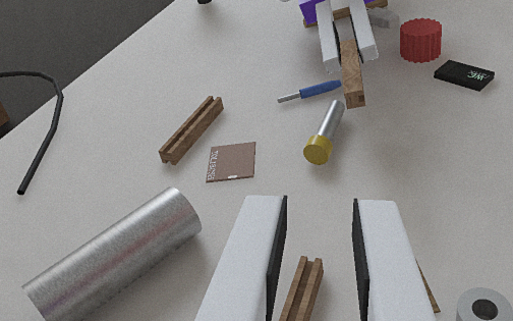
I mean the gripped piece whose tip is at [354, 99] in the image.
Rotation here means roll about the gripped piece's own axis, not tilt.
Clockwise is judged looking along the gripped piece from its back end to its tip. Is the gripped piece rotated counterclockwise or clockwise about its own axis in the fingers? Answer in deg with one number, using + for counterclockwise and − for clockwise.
8

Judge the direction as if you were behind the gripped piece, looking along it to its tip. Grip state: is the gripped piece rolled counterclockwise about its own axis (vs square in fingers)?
Yes

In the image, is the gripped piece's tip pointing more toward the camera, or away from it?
Toward
